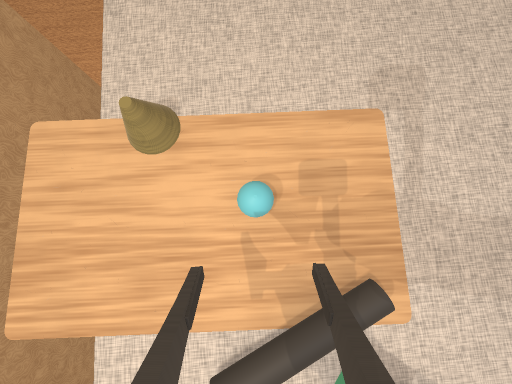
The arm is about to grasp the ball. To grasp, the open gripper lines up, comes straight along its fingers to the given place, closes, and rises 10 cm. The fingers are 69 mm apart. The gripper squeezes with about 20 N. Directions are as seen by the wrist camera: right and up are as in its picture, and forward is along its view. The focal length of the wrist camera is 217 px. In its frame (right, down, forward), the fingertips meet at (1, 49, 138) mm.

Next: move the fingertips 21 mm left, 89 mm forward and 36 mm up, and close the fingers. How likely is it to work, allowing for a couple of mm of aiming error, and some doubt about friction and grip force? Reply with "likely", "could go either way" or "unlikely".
unlikely

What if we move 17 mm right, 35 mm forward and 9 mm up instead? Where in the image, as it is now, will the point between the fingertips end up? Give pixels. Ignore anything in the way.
(278, 242)

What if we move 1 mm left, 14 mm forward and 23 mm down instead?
(256, 294)

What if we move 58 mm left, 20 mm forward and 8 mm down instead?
(178, 270)

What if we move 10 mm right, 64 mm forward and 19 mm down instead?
(267, 265)

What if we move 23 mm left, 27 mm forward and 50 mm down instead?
(227, 322)

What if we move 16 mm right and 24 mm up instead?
(282, 232)

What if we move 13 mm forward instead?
(257, 262)

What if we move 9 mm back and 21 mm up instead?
(258, 239)
